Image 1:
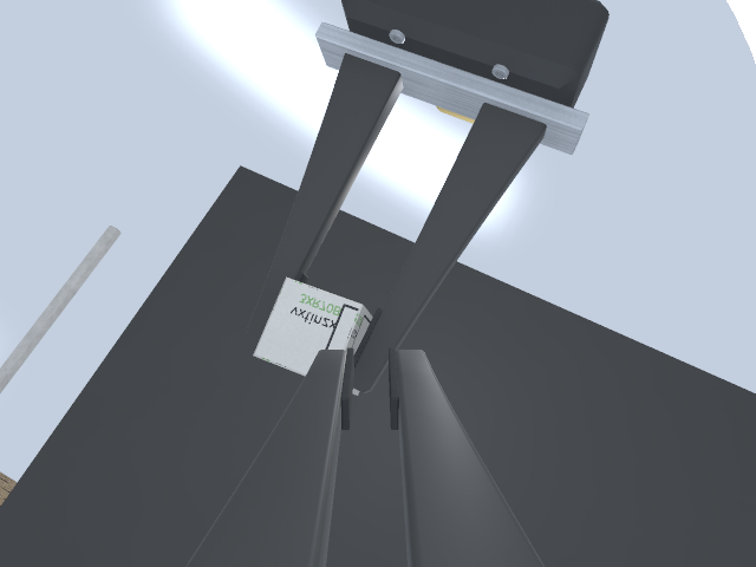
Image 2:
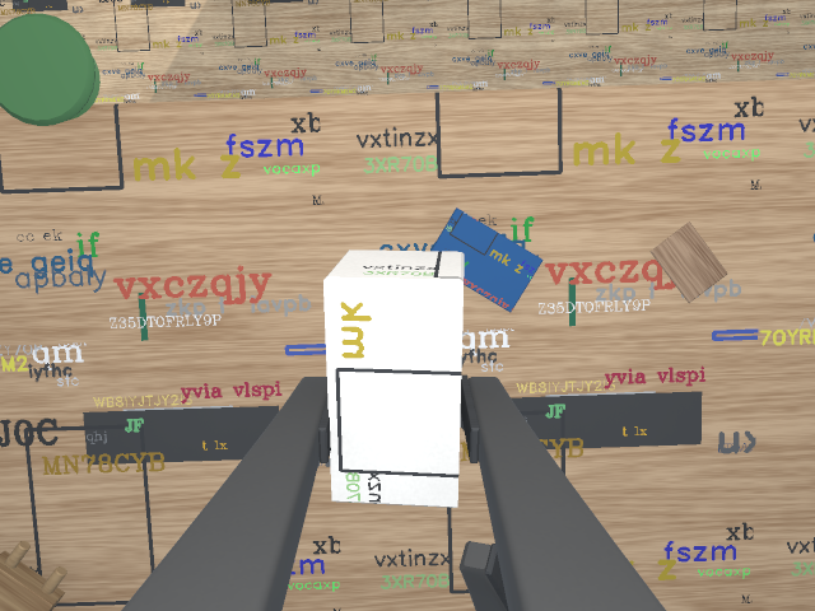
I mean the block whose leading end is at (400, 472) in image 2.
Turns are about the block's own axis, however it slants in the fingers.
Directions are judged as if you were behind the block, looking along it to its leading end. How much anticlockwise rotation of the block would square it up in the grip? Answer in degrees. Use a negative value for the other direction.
+5
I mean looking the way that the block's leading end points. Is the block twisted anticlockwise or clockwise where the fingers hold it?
Clockwise
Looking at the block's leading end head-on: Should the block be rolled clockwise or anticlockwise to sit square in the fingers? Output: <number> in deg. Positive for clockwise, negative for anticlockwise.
+5
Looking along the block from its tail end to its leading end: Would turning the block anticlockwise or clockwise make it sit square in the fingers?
Anticlockwise
